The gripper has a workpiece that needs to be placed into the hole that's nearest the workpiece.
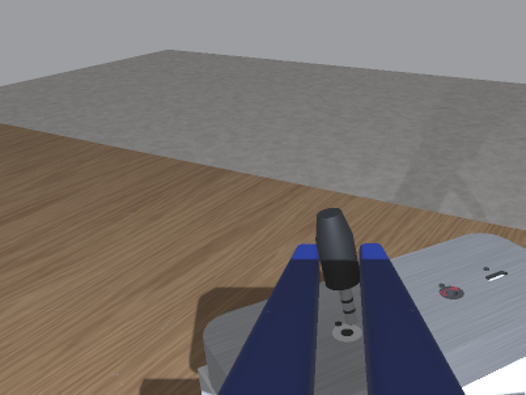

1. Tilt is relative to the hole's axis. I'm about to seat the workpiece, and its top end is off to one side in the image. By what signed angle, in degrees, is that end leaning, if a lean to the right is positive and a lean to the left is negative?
-10°

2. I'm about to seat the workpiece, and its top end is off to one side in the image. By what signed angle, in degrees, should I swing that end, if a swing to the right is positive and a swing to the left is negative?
10°

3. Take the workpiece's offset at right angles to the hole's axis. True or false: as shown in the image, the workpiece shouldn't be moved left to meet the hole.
False

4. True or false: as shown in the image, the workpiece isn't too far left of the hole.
True
